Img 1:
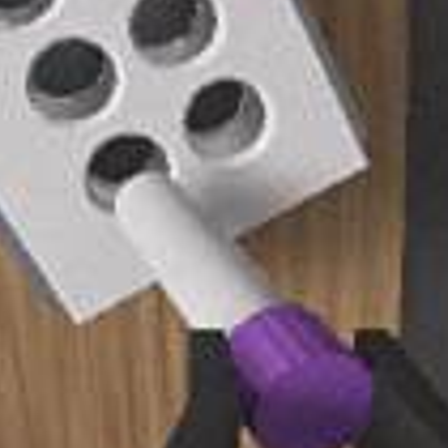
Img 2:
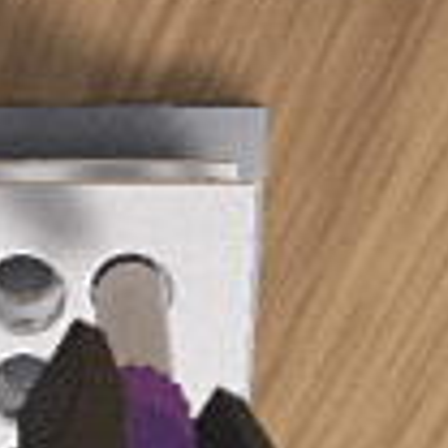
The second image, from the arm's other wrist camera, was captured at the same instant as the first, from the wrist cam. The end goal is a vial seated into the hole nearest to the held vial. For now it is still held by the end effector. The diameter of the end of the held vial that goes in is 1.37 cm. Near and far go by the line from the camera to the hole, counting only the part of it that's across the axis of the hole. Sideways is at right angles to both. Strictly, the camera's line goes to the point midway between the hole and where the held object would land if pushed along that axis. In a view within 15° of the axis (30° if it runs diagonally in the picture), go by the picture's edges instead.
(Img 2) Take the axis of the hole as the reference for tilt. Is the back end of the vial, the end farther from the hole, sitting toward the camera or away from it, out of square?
Toward the camera
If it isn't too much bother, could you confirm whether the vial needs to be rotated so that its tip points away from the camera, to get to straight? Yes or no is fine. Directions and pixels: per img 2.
No
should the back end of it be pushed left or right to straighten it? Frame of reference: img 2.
right
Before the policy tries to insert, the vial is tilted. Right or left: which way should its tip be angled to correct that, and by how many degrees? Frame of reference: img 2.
Left, 4.4 degrees
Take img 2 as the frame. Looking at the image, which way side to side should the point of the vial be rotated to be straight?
Left
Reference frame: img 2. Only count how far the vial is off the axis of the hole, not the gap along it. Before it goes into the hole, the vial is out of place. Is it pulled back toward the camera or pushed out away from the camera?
Pulled back
